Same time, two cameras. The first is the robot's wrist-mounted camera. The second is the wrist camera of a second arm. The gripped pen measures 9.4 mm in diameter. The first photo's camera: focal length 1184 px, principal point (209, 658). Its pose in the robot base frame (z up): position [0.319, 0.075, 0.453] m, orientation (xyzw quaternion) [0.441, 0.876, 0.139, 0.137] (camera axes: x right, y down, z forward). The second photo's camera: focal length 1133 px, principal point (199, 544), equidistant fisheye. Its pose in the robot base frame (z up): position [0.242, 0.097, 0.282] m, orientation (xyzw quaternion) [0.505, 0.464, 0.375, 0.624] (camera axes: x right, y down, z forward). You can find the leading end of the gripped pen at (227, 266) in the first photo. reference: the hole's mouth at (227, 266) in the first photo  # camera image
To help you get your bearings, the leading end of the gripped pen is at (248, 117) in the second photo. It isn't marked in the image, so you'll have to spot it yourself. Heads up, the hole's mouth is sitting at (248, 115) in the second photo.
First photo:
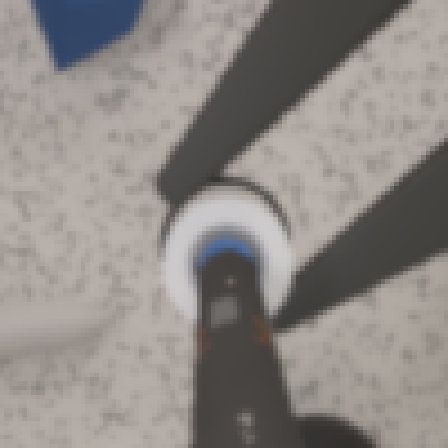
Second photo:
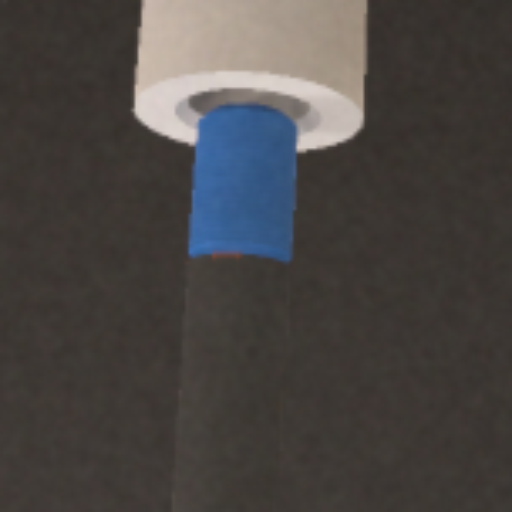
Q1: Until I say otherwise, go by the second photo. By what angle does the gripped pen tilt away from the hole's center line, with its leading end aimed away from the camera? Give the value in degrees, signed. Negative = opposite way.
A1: 0
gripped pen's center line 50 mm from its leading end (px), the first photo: (233, 322)
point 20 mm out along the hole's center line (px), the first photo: (229, 285)
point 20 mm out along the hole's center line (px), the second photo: (235, 323)
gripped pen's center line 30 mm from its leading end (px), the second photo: (228, 434)
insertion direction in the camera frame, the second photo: [0.06, -1.00, -0.02]
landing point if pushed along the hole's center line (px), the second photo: (248, 115)
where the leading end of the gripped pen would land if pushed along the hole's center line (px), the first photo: (227, 266)
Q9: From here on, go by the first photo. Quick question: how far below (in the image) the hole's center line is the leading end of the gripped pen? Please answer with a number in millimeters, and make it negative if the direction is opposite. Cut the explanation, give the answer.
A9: 0.0
